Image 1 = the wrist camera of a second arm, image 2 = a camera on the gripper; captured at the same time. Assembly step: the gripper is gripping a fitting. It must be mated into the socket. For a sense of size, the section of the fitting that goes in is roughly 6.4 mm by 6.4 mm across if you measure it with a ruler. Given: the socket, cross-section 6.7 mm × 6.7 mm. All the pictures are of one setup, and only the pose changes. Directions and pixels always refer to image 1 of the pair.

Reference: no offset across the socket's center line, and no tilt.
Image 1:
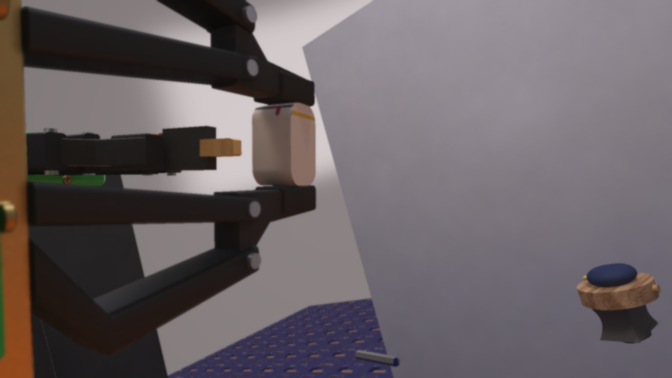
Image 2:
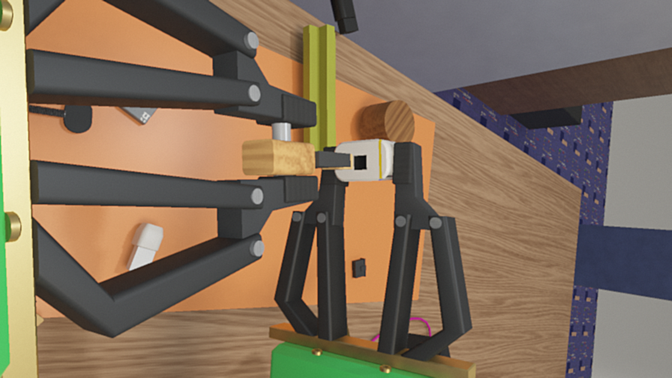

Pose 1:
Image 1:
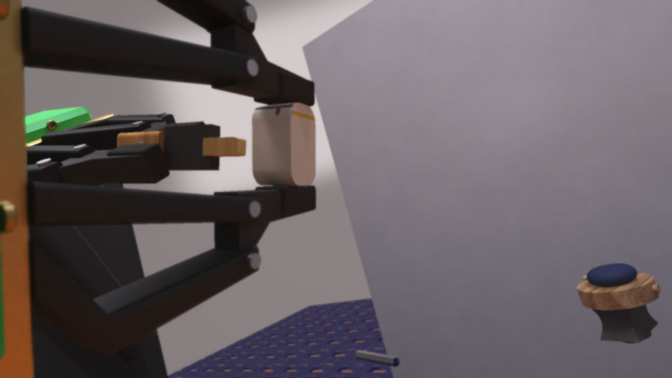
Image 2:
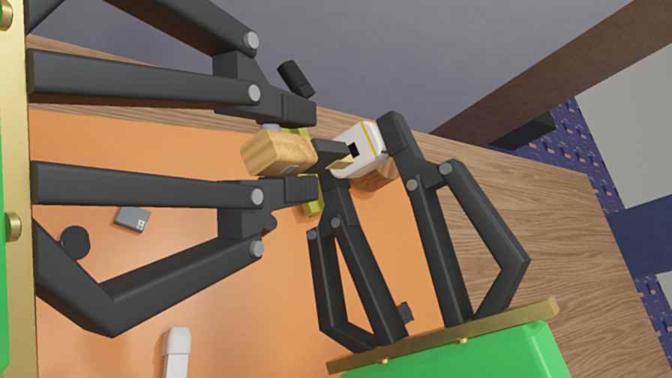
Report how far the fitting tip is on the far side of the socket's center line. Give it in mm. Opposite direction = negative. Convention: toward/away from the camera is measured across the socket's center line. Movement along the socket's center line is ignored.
-4
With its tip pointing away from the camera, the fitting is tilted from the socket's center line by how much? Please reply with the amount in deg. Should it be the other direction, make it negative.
-0.1
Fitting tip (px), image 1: (241, 146)
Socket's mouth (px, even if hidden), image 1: (263, 146)
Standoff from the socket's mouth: 7 mm
